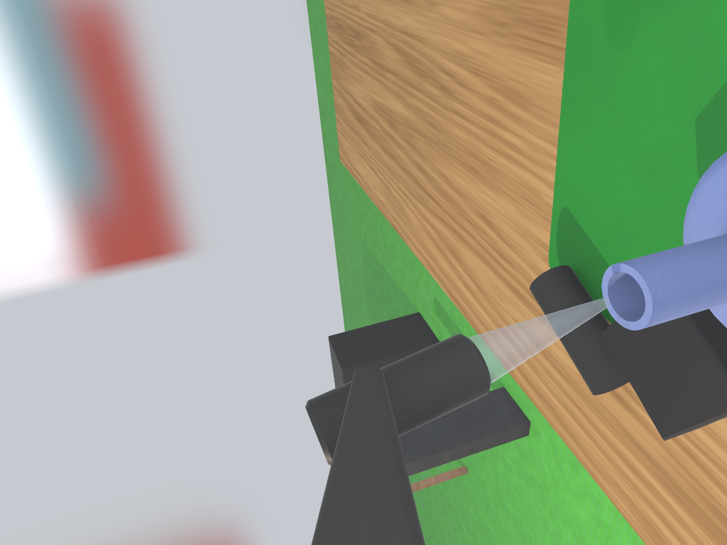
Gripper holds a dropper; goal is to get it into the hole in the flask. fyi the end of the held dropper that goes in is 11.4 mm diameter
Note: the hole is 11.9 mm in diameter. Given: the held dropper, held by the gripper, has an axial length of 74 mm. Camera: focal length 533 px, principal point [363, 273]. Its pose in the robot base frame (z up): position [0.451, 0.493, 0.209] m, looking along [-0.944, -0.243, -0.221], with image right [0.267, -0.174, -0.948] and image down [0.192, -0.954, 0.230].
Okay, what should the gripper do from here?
Swing the dropper's back end 7.8° toward the top of the picture and 2.8° to the near side, pivoting on its tip. Shift the dropper 3 mm to the near side. Then push it straight in.
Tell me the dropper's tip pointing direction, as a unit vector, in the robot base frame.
[-0.01, 0.14, -0.99]
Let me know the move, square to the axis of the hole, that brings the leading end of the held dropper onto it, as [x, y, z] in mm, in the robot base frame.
[2.8, 1.2, 0.0]
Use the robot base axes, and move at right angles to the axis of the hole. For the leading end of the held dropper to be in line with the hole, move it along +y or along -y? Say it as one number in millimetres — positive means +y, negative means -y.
1
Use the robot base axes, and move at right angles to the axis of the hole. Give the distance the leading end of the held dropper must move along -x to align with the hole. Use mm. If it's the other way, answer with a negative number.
-3
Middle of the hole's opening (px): [625, 296]
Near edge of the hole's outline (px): [642, 291]
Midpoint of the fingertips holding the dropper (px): [368, 403]
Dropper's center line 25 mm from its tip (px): [516, 343]
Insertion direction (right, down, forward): [0.95, -0.23, 0.22]
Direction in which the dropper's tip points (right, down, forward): [0.91, -0.37, 0.20]
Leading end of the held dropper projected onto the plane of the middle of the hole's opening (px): [617, 299]
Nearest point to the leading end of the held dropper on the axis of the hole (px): [614, 299]
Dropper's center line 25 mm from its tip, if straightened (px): [512, 328]
